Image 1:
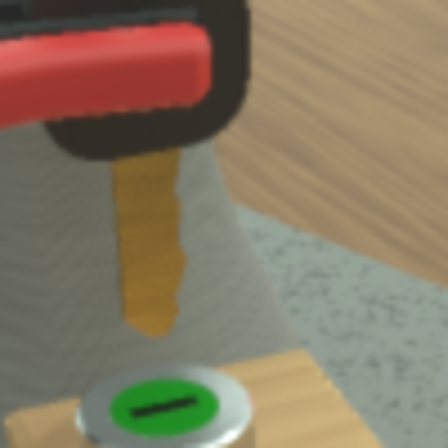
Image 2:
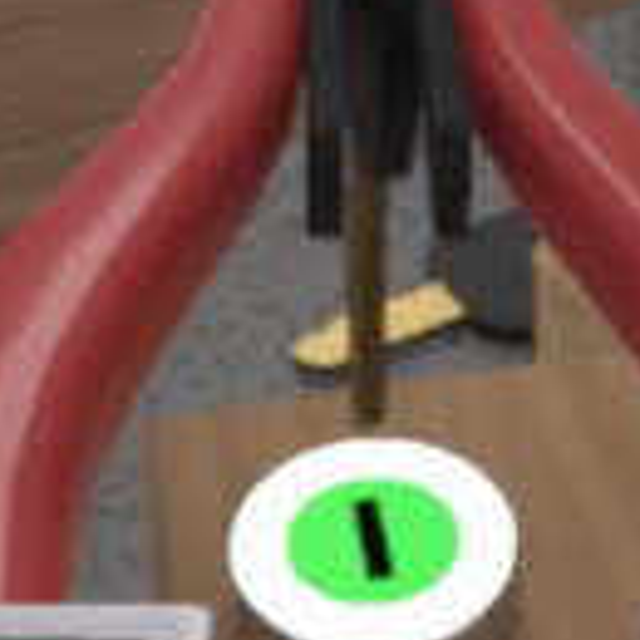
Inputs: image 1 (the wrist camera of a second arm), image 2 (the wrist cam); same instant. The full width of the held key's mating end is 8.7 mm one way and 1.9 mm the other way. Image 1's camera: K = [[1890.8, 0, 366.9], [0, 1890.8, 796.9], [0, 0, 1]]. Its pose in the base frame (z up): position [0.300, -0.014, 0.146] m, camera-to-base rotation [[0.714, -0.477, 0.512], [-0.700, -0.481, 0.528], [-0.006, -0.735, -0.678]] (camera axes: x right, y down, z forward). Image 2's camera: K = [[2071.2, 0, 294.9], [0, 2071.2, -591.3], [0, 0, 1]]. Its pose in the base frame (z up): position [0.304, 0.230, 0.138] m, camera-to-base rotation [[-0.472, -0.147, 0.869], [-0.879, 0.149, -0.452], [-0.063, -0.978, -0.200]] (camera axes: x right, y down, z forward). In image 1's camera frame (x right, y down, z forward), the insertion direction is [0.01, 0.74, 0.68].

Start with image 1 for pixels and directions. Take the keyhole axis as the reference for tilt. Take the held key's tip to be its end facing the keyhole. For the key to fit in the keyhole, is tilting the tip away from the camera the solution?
No
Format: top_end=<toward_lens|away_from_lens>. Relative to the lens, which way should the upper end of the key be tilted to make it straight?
top_end=away_from_lens
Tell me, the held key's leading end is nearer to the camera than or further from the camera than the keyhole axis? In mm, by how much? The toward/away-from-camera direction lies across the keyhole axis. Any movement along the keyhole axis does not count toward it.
0.1 mm further
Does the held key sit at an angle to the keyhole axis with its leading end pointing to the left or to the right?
left
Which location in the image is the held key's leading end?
(157, 332)
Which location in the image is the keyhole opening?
(164, 407)
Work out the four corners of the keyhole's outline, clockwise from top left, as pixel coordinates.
(128, 410), (194, 395), (200, 404), (133, 419)
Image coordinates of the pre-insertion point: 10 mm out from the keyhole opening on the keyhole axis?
(158, 339)
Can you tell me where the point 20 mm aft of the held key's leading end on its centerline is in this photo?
(149, 188)
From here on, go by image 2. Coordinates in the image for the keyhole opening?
(372, 538)
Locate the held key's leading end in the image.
(363, 419)
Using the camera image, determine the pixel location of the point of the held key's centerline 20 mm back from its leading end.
(365, 191)
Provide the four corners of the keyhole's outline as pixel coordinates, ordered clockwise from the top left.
(349, 500), (378, 496), (397, 579), (366, 583)
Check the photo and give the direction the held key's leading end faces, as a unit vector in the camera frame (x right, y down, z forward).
[0.00, 0.98, 0.18]
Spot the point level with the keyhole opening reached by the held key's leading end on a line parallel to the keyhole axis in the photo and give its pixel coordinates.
(371, 538)
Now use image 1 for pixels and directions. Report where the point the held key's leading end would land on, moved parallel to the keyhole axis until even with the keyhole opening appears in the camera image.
(164, 406)
